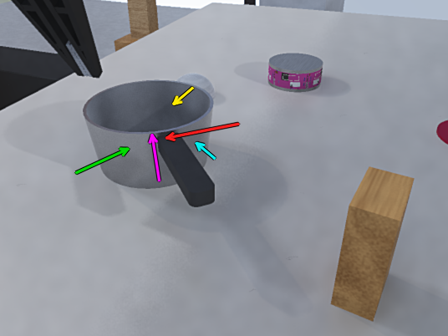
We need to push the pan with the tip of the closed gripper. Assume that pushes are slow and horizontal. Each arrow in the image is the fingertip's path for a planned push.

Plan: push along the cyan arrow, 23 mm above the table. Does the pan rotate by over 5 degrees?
Yes.
